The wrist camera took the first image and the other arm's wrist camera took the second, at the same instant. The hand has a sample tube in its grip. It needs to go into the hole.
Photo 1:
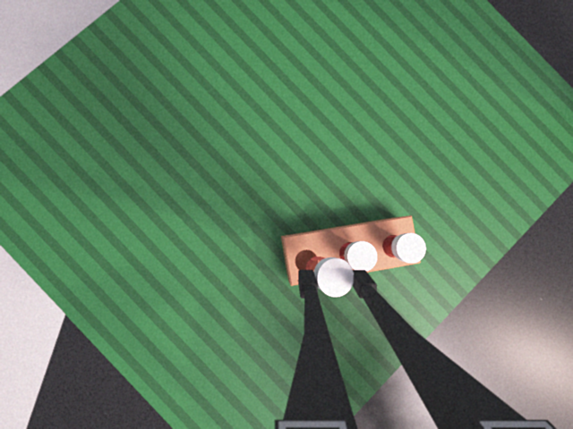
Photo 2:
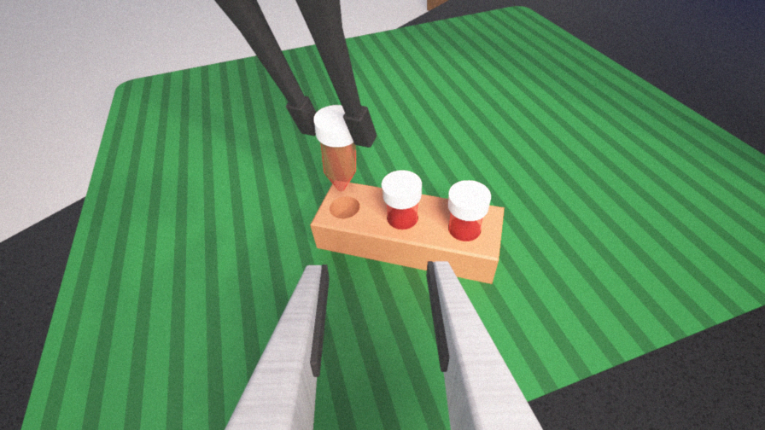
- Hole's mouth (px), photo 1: (306, 261)
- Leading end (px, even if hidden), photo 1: (311, 266)
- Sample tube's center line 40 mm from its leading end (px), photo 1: (330, 275)
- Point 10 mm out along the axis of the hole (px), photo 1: (308, 262)
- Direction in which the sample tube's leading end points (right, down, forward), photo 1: [-0.16, 0.06, 0.99]
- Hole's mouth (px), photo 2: (344, 207)
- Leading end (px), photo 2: (341, 188)
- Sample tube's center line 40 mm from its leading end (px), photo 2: (337, 132)
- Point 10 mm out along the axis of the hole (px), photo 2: (342, 195)
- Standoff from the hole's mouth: 18 mm
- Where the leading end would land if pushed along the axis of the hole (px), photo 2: (345, 209)
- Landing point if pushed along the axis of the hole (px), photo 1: (308, 263)

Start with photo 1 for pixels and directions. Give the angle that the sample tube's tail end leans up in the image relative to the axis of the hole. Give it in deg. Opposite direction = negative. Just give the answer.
0

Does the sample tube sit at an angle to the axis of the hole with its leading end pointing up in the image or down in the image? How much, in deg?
0°

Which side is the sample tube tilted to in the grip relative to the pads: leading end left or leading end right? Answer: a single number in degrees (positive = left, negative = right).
9

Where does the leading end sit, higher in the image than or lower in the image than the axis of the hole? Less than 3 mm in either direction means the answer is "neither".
neither

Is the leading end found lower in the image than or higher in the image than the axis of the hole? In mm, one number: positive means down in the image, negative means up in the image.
2

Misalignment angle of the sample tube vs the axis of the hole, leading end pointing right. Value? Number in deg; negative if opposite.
-6

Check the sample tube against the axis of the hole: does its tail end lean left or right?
Right

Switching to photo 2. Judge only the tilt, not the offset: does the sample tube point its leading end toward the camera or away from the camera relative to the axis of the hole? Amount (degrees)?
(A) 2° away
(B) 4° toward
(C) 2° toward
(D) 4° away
D

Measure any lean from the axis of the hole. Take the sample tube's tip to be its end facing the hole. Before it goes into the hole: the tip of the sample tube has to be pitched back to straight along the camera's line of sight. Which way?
Toward the lens
